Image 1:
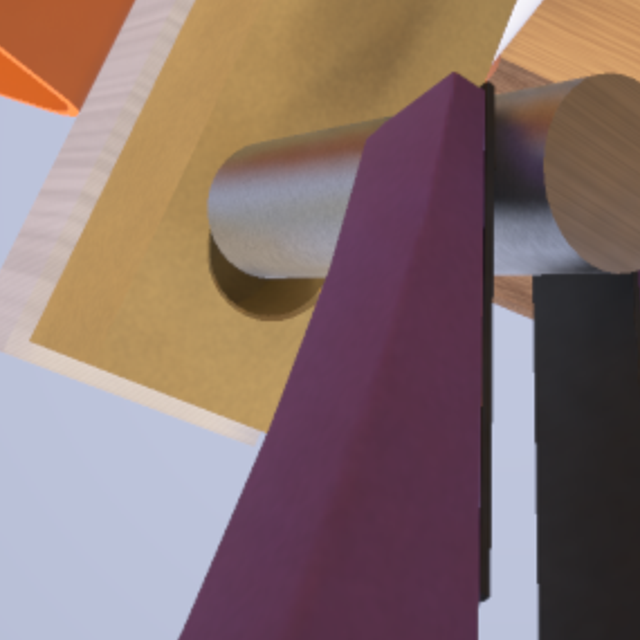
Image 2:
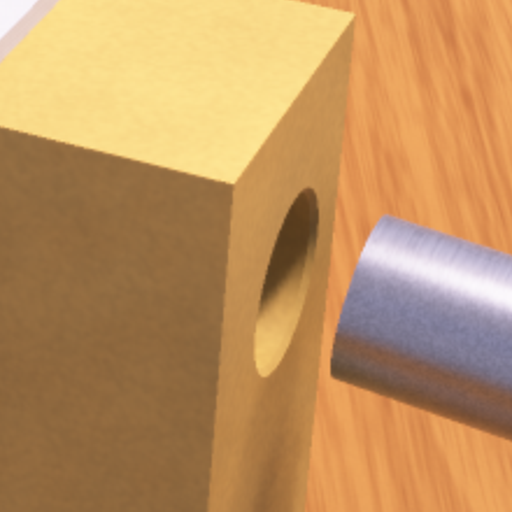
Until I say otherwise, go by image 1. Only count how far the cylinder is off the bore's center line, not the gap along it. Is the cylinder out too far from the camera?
No

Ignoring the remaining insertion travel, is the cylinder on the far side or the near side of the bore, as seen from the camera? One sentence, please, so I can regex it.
It is on the near side.

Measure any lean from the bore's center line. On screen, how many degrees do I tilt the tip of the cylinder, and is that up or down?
4°, up

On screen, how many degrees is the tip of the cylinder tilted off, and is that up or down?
4°, down

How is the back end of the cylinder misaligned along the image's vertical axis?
Tilted up

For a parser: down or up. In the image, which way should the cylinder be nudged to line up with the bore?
down

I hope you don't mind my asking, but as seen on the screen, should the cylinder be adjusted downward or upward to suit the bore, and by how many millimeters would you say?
Downward, 4 mm

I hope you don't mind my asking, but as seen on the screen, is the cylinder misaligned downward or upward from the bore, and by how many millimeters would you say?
Upward, 4 mm

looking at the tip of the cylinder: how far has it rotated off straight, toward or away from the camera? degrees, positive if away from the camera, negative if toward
-2°
